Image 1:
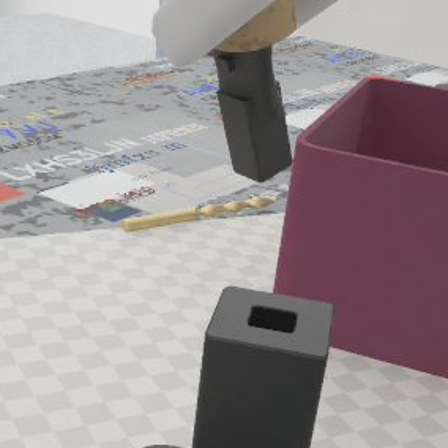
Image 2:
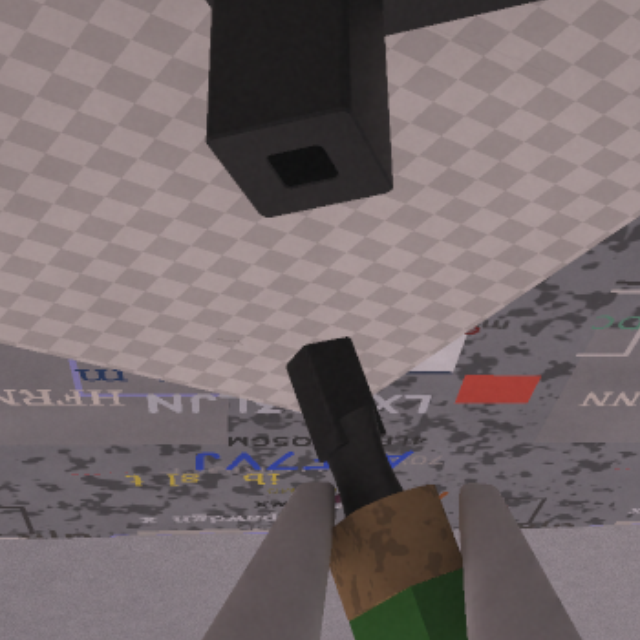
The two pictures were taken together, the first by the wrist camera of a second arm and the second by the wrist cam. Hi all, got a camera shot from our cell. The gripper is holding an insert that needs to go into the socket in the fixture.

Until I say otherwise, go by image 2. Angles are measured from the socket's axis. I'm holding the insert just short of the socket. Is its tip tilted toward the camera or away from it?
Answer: Toward the camera.

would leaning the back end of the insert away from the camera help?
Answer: no

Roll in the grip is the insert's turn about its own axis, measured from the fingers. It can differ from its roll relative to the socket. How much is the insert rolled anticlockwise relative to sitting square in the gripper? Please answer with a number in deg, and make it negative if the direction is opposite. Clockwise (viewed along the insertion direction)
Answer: -26

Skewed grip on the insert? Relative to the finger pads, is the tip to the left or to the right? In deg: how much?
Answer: left, 22°

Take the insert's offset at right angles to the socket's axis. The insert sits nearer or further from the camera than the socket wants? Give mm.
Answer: Further, 5 mm.

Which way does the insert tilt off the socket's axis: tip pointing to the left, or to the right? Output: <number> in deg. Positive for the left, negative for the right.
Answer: 18

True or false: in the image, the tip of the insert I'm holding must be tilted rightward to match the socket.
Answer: True

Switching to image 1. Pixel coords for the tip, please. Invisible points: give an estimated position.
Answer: (263, 168)

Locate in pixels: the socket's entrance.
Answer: (272, 318)

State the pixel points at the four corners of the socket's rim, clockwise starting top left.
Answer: (253, 304), (297, 312), (293, 333), (246, 324)

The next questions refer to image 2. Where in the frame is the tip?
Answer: (317, 350)

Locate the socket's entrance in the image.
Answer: (303, 167)

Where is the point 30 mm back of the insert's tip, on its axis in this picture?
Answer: (400, 578)

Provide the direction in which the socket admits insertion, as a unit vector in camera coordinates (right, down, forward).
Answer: [-0.09, -0.86, 0.50]

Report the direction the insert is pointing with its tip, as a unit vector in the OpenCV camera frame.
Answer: [-0.37, -0.89, 0.27]

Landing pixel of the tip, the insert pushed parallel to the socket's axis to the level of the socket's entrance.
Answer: (315, 188)

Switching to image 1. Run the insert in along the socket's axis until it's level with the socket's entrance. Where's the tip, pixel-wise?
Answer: (243, 312)

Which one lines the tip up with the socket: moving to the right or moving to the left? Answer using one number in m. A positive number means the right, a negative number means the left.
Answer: 0.005

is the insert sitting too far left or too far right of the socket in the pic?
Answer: too far left
